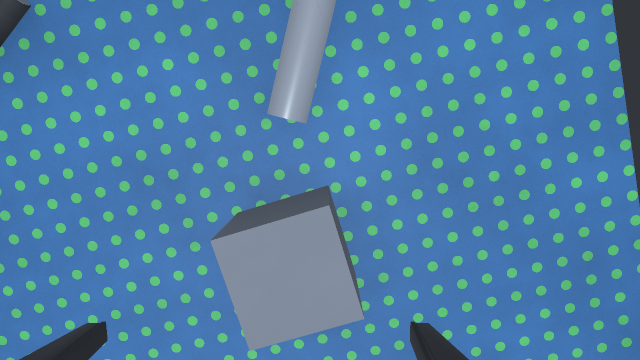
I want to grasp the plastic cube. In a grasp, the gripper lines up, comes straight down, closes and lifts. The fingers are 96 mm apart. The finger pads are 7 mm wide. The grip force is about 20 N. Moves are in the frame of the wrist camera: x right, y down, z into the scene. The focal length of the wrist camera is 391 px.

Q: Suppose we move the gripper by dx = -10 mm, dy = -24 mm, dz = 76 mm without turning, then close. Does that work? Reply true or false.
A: true

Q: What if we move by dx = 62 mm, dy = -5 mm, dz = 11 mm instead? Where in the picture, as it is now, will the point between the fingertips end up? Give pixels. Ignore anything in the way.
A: (442, 304)

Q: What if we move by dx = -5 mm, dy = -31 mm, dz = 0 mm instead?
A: (241, 233)

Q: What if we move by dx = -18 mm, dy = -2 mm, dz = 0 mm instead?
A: (199, 325)

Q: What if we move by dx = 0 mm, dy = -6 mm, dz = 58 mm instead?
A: (277, 268)
